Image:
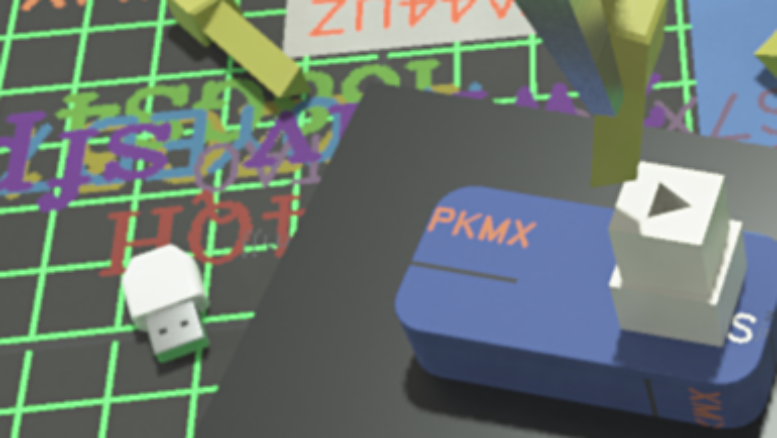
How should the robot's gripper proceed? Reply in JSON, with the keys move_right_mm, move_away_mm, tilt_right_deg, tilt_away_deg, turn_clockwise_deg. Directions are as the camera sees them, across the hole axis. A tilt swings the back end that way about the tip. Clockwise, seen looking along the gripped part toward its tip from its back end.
{"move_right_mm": 10.2, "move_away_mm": -2.8, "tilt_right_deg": -10, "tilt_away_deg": 4, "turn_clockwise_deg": 1}
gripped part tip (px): [610, 173]
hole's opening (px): [666, 202]
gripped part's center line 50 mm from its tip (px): [622, 12]

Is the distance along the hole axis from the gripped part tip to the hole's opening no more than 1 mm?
no
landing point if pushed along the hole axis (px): [617, 201]
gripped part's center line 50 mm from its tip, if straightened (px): [570, 2]
